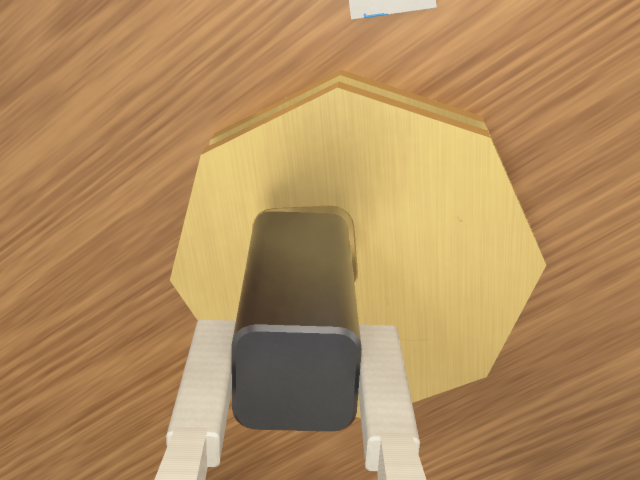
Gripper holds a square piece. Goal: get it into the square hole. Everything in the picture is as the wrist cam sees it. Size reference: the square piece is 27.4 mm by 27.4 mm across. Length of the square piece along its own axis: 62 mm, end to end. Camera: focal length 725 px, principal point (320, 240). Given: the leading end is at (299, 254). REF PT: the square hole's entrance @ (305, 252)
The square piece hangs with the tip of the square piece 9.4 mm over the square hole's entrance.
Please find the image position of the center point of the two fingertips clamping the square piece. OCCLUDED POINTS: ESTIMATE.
(297, 336)
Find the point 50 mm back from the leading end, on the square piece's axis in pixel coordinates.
(296, 350)
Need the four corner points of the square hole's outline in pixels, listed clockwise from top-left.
(250, 210), (351, 205), (358, 293), (263, 296)
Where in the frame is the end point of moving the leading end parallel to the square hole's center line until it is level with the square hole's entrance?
(303, 239)
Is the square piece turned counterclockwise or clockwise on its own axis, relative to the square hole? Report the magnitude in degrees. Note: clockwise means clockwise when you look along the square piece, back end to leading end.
clockwise, 8°
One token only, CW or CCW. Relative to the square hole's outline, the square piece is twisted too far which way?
CW
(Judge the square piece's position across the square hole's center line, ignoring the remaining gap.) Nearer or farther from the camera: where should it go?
farther
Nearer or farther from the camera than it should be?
nearer
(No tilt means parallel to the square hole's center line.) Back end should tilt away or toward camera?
away
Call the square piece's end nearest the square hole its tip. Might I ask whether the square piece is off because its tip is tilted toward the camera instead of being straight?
No
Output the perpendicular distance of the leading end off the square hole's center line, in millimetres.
5 mm
